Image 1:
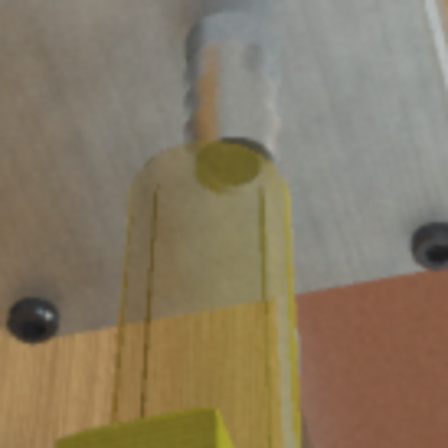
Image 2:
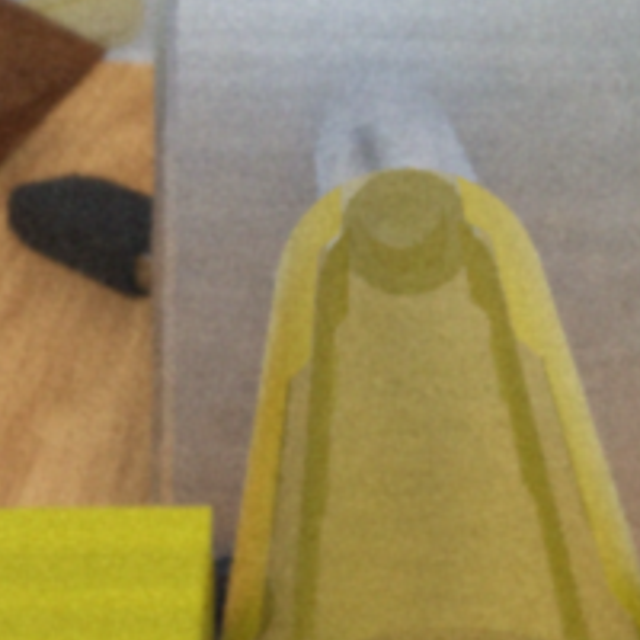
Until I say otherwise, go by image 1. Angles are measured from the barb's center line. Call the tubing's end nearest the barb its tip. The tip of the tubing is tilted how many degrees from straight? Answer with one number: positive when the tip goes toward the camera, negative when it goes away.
-3°
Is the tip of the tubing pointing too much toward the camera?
No
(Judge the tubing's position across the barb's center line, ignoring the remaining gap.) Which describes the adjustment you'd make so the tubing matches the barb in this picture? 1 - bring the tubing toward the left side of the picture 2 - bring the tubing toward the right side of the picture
2
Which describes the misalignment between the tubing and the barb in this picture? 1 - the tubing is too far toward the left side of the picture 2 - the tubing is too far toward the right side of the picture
1
